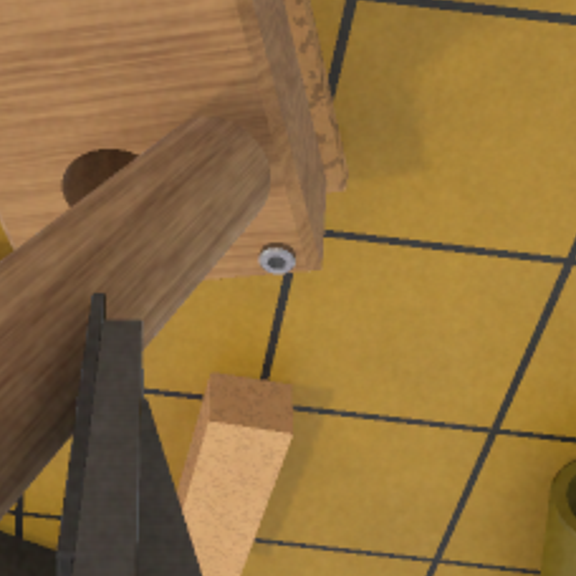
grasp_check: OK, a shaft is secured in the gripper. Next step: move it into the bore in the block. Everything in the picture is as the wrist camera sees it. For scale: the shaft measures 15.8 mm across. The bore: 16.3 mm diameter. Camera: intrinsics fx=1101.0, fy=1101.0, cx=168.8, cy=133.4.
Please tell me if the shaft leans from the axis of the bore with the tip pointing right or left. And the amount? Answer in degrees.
16° right
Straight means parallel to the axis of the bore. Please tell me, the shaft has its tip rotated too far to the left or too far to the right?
Too far to the right.
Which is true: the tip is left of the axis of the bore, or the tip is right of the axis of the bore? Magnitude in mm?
12 mm right
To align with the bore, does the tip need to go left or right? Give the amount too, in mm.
12 mm left
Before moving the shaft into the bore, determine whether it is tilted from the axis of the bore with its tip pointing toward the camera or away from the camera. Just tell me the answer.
Away
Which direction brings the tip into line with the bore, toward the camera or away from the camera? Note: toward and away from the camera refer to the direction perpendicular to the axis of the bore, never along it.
Away
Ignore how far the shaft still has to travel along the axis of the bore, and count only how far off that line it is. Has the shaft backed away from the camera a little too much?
No
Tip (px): (213, 174)
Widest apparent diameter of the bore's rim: 113 px
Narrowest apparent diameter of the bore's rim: 82 px
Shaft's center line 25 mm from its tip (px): (141, 242)
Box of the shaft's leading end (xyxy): [157, 116, 270, 230]
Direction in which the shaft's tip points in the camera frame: [0.35, -0.27, 0.90]
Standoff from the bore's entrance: 6 mm
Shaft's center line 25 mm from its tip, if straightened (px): (188, 315)
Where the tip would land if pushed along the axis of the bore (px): (217, 147)
